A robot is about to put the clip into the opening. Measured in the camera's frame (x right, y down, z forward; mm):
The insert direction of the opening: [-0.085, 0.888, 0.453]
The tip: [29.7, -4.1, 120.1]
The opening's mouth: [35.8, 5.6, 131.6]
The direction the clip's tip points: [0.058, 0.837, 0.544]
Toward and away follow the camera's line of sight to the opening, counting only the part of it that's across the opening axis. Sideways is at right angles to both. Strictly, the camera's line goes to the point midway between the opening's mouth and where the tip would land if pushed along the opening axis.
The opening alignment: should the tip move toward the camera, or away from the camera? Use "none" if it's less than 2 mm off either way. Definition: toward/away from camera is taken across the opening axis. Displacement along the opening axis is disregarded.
away

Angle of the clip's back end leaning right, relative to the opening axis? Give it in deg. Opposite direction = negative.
-6

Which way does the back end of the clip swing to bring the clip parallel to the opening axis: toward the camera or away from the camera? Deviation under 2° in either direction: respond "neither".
away

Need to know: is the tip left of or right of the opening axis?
left
